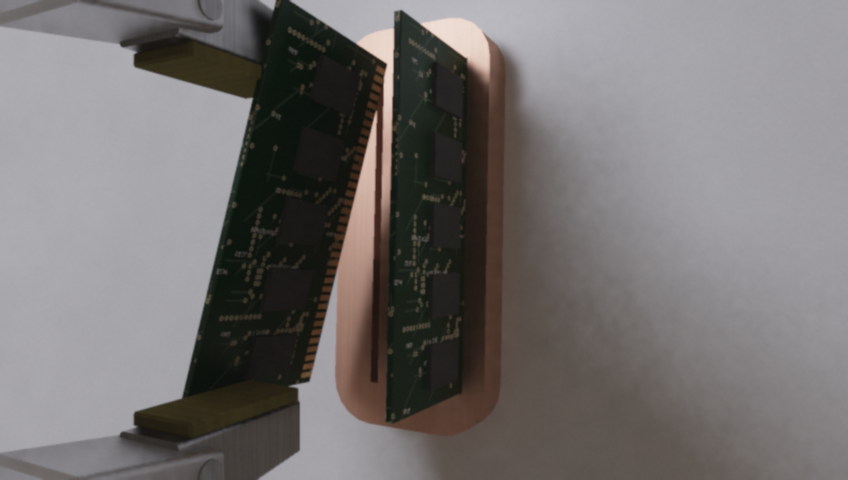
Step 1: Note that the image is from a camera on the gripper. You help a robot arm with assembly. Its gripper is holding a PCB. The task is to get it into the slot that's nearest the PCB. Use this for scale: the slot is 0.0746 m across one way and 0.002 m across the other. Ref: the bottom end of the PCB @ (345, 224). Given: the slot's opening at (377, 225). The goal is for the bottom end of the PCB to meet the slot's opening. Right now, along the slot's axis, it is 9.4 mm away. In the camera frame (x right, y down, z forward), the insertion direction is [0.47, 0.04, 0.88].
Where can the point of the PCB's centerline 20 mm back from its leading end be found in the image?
(288, 214)

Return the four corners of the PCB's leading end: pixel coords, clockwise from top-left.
(380, 70), (386, 70), (311, 375), (306, 373)

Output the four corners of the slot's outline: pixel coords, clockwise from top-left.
(377, 75), (384, 74), (377, 377), (370, 377)

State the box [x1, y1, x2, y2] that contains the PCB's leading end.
[306, 70, 386, 375]

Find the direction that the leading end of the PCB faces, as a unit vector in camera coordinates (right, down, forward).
[0.47, 0.08, 0.88]

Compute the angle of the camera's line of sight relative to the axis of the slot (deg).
32

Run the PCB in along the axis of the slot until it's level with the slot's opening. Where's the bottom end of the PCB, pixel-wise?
(368, 226)

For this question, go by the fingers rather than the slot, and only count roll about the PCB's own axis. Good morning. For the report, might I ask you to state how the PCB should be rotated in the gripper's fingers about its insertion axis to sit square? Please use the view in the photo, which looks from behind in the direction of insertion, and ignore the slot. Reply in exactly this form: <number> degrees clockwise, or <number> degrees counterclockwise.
14 degrees counterclockwise

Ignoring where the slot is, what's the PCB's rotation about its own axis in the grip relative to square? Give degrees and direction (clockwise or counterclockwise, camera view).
14° clockwise

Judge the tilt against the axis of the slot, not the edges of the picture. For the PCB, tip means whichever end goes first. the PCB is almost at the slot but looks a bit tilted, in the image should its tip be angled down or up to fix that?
its tip should be angled up.

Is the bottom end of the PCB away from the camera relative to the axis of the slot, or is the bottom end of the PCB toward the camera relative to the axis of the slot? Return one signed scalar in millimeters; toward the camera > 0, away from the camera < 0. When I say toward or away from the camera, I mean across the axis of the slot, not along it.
-2.6

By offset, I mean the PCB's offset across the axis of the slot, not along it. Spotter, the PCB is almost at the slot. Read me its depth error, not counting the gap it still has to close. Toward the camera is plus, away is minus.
-2.6 mm

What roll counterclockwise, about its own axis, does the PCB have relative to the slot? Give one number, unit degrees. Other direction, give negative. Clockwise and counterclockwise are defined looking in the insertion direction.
-13

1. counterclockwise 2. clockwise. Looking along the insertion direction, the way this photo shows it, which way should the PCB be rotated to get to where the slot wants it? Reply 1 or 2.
1
